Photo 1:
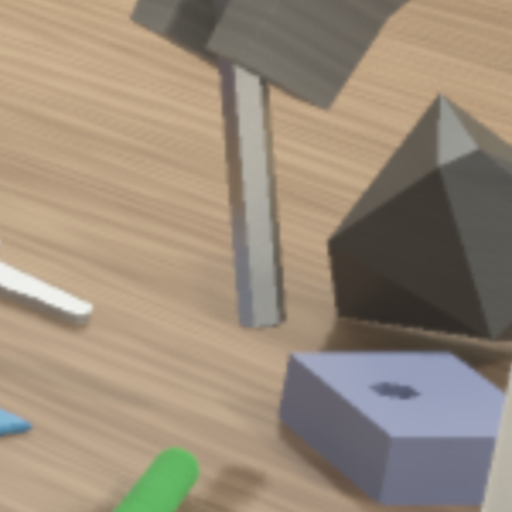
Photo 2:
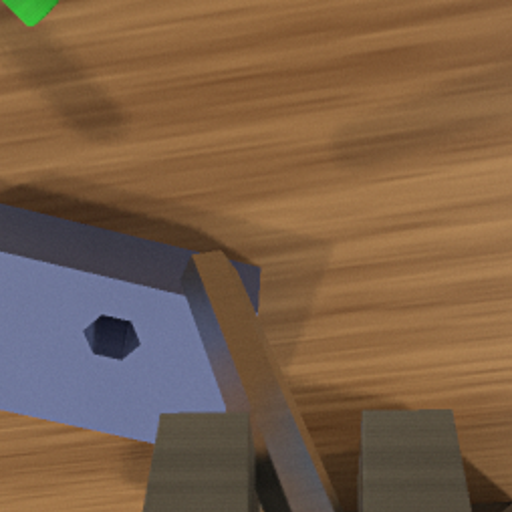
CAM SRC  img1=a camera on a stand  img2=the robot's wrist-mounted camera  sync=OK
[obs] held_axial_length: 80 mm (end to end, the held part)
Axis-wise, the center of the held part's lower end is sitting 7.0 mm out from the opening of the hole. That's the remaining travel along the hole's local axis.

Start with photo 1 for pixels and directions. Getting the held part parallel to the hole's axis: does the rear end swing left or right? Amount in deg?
14° right

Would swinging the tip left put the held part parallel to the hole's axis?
Yes

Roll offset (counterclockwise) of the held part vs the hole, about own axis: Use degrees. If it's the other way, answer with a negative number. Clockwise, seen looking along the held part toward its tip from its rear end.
18

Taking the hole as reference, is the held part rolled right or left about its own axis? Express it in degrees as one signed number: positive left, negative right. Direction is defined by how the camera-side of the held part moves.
-18

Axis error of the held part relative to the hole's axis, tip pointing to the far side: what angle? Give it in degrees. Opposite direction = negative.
-7

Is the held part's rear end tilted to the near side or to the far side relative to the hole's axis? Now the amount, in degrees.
7° to the far side
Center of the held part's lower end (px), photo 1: (263, 326)
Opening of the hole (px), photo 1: (394, 390)
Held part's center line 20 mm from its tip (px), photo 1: (252, 194)
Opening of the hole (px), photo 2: (111, 337)
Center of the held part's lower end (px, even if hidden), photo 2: (207, 273)
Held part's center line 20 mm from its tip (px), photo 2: (242, 360)
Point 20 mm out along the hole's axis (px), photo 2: (92, 437)
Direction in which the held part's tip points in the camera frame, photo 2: [-0.22, -0.60, 0.77]
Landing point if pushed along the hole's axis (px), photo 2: (211, 241)
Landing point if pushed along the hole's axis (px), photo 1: (255, 370)
